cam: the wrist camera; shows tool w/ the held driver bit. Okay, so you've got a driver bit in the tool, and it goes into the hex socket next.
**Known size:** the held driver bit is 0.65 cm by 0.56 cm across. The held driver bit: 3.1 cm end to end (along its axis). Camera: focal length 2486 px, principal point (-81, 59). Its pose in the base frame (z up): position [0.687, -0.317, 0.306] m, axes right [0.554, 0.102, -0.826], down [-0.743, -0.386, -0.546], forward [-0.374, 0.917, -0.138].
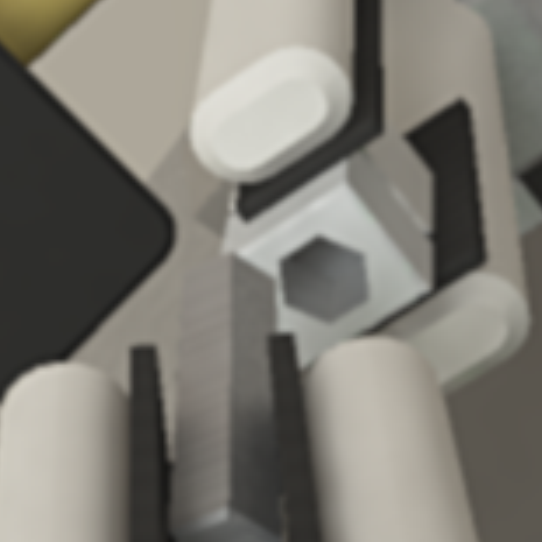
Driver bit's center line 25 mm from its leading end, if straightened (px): (191, 494)

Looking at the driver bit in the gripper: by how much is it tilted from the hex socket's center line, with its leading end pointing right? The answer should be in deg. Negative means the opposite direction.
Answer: -4

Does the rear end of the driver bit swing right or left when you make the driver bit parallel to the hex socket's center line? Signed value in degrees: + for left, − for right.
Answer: +4

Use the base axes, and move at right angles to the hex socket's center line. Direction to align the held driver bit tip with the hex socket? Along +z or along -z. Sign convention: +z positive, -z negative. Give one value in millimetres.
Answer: -8
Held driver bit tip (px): (228, 296)

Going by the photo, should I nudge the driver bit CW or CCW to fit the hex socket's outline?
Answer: Nudge it 11° CCW.
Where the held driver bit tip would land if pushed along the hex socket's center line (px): (248, 190)
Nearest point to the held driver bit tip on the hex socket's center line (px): (312, 395)
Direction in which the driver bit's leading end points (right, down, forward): [0.12, -0.34, 0.93]
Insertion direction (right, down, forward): [0.19, -0.32, 0.93]
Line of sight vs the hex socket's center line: 24 degrees

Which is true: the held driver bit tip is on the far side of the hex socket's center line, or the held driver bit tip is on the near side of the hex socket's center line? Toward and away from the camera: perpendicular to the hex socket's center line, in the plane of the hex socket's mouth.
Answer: Near side

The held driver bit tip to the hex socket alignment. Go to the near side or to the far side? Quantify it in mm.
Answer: Far side, 6 mm
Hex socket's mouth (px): (324, 279)

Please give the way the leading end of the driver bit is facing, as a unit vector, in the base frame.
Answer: [-0.03, 1.00, -0.05]
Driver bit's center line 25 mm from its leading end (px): (224, 502)

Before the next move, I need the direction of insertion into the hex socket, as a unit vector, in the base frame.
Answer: [0.00, 0.99, -0.11]
